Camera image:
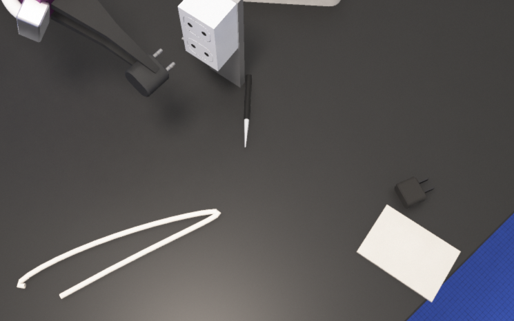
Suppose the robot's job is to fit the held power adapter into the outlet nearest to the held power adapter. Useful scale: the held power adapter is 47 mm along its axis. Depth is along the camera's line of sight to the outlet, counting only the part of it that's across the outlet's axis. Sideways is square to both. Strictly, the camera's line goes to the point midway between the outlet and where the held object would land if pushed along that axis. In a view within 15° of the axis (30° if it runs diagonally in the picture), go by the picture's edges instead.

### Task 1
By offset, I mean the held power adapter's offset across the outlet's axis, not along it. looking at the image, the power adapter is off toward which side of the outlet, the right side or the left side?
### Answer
the left side

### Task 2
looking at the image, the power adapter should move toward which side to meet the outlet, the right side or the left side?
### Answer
the right side

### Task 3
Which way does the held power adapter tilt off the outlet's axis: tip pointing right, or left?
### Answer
right

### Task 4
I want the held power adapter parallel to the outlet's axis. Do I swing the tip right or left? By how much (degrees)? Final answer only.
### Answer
6° left

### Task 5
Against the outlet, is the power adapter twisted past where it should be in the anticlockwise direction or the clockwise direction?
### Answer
clockwise

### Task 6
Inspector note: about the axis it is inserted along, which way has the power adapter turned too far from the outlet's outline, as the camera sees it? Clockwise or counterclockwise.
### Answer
clockwise

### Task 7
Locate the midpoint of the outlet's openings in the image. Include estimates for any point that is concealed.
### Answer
(196, 29)

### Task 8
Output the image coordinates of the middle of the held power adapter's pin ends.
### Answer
(168, 56)

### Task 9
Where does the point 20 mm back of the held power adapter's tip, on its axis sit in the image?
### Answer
(154, 68)

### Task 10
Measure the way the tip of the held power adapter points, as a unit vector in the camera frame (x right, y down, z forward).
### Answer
[0.63, -0.64, 0.45]

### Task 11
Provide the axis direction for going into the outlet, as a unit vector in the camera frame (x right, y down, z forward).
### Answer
[0.60, -0.73, 0.33]

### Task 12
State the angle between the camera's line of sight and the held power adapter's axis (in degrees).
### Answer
64

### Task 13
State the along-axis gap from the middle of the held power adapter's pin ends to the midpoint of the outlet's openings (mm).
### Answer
44.4

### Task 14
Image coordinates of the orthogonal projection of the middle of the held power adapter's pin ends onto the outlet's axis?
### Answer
(170, 58)

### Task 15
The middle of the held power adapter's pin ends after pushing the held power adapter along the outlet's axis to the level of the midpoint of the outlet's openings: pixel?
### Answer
(194, 27)
